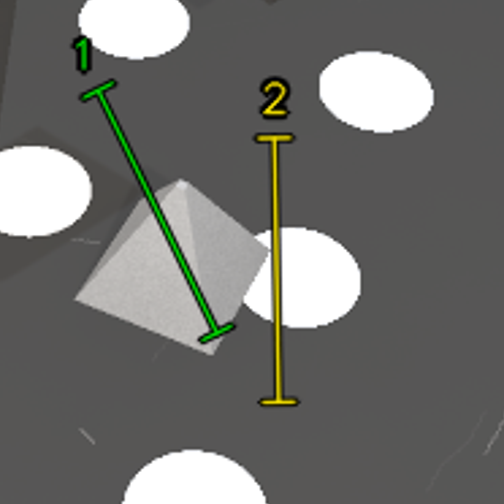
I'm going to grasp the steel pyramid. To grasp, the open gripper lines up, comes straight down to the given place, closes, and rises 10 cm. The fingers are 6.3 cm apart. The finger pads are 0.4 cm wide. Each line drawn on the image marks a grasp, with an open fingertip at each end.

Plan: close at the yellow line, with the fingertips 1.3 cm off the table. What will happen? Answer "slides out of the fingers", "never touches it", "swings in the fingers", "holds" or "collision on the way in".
never touches it
